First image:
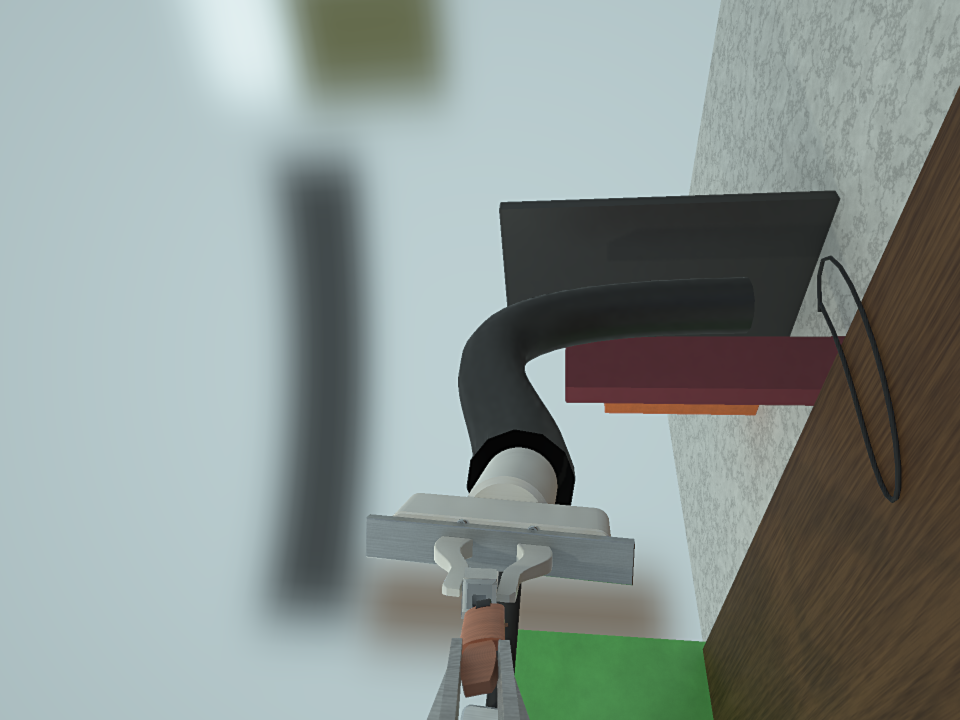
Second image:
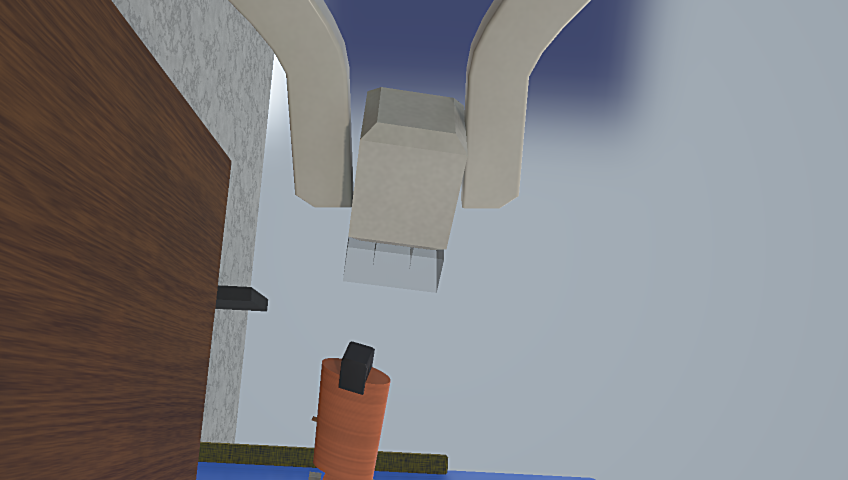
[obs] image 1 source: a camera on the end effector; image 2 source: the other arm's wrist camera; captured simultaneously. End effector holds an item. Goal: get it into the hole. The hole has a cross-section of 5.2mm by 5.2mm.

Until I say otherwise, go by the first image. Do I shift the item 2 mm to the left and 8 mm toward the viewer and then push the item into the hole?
No. That move goes the wrong way. Swing the item's back end 2° away from the viewer, pivoting on its tip. Roll it 13° clockwise, as seen from its back end. Shift the item 2 mm to the left and 8 mm away from the viewer. Then guide it straight in.
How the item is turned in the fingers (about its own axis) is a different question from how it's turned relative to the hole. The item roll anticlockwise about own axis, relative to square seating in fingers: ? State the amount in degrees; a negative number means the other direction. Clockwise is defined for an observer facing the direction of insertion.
+13
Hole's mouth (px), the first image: [478, 602]
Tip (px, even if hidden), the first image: [485, 606]
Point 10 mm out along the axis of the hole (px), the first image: [478, 611]
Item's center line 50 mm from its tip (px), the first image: [479, 667]
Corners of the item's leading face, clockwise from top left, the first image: [477, 601], [490, 598], [492, 611], [480, 614]
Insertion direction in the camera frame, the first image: [0.03, 0.08, 1.00]
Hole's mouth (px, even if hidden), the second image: [392, 257]
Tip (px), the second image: [358, 352]
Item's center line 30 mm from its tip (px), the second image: [345, 451]
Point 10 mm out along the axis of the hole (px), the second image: [383, 308]
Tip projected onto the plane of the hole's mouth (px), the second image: [377, 224]
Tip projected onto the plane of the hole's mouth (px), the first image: [486, 581]
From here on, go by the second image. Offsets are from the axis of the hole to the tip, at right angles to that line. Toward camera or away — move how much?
8 mm toward the camera.
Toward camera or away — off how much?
8 mm away from the camera.
